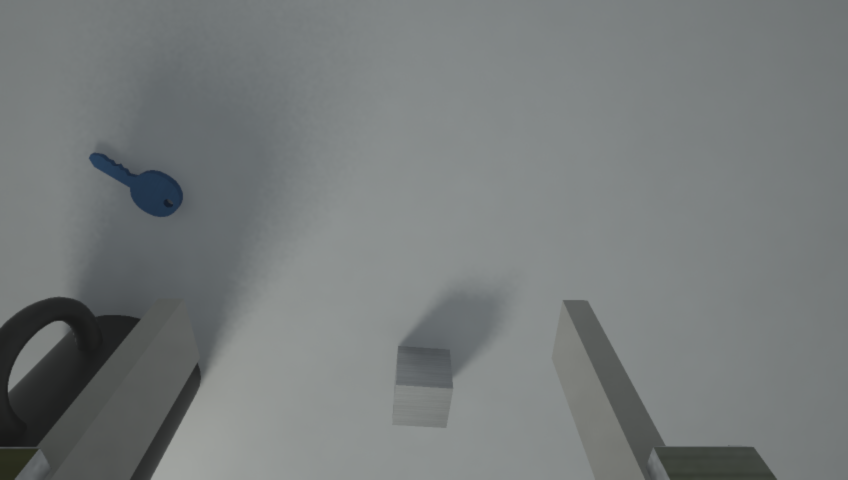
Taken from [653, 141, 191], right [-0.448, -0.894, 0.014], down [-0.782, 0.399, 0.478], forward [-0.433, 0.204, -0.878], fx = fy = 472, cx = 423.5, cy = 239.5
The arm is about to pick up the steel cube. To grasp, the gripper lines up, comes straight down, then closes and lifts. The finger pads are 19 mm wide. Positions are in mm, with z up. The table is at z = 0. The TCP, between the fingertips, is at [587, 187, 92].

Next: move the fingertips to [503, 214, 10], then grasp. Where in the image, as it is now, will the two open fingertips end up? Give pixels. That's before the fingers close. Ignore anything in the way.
[328, 358] and [516, 358]

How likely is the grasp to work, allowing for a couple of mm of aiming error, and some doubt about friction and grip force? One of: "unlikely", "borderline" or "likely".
likely
